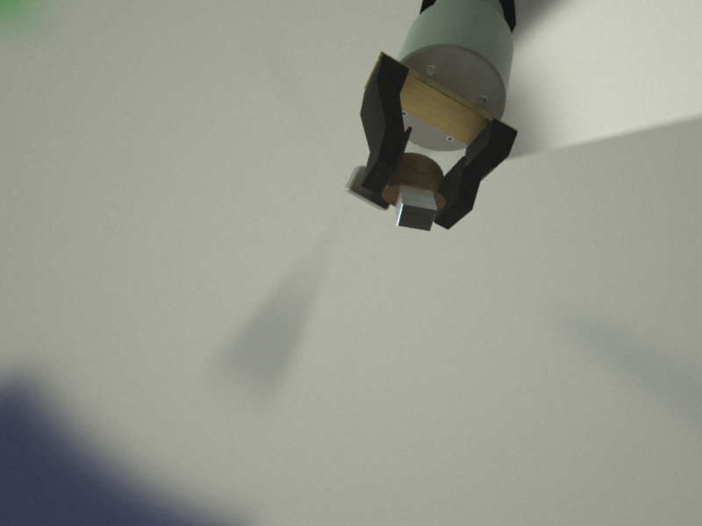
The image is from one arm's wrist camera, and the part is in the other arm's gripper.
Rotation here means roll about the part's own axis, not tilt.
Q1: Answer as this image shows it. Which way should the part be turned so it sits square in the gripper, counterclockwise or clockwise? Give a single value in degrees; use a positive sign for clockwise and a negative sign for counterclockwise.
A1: 17.6
